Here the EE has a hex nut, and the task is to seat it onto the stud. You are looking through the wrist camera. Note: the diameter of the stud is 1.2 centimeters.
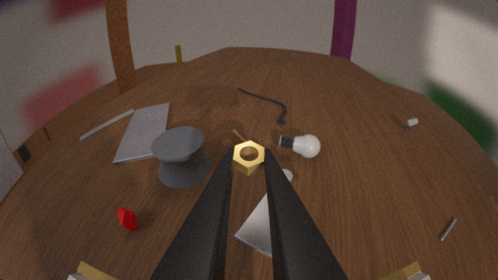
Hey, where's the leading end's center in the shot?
(248, 162)

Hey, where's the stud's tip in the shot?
(284, 174)

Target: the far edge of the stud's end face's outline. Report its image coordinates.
(284, 168)

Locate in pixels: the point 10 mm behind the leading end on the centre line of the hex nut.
(249, 153)

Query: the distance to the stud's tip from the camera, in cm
11.8 cm

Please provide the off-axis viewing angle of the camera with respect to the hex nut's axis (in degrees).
36°

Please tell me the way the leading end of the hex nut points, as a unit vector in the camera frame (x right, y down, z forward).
[-0.01, 0.68, 0.73]

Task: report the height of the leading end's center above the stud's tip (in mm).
2.2 mm

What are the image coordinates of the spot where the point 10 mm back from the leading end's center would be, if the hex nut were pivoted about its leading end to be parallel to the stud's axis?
(249, 151)

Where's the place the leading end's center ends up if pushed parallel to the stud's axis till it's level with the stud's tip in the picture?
(248, 165)

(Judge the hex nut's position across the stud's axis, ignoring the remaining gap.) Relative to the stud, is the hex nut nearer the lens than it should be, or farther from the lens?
Farther

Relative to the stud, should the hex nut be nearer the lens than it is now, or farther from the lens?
Nearer

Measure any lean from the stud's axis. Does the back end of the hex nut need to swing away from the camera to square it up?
Yes

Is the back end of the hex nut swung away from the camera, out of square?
No
